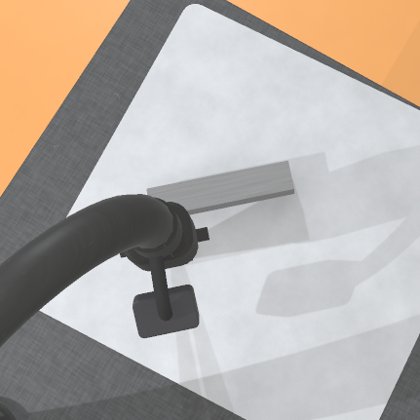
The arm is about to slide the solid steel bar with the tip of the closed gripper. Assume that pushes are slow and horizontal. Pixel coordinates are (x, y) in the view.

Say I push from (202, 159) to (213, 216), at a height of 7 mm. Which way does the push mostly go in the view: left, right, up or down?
down

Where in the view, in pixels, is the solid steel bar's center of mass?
(221, 191)

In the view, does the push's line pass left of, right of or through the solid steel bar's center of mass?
Left of it

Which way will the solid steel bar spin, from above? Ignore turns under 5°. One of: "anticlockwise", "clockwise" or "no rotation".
anticlockwise
